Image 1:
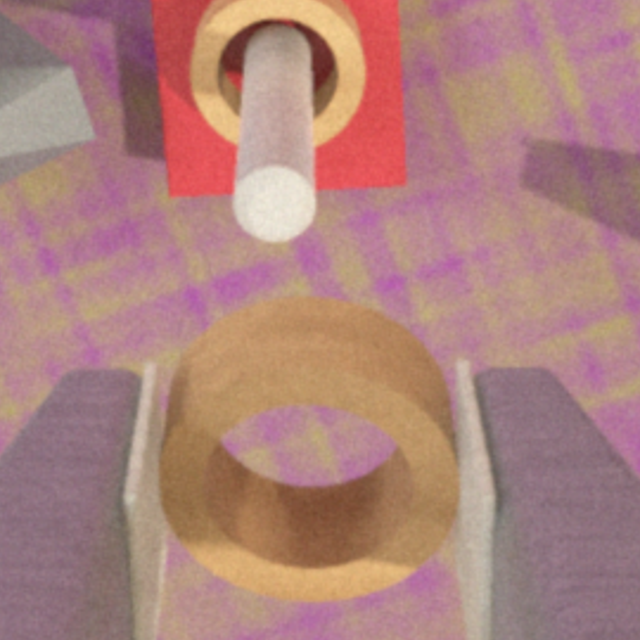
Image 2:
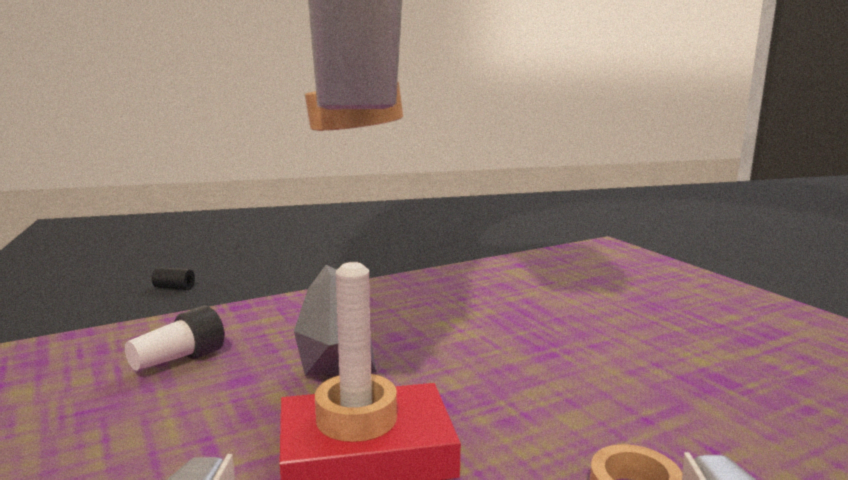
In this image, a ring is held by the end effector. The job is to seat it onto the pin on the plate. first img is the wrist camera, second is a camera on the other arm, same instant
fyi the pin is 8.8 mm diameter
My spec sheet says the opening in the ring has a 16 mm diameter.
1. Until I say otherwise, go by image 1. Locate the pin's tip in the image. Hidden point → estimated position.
(274, 211)
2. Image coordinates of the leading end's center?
(309, 409)
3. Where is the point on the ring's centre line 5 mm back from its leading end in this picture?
(308, 455)
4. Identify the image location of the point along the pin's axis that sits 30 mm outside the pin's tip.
(270, 375)
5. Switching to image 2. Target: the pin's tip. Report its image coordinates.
(352, 265)
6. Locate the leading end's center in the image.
(357, 123)
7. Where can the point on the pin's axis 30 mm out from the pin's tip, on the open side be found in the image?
(348, 153)
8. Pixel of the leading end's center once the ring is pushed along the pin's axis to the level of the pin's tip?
(360, 269)
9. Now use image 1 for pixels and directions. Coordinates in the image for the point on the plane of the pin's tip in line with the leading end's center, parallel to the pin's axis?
(305, 193)
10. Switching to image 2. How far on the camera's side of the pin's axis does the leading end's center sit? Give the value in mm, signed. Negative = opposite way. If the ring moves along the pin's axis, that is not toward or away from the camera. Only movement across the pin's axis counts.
3.2
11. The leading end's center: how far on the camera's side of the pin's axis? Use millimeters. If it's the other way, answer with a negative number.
3.2
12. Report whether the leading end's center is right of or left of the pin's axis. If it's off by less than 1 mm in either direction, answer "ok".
Right
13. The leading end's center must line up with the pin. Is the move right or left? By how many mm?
Left, 2.3 mm
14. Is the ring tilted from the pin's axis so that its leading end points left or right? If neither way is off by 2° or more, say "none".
Right
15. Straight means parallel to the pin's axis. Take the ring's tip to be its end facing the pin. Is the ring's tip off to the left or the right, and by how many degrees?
The right, 7°
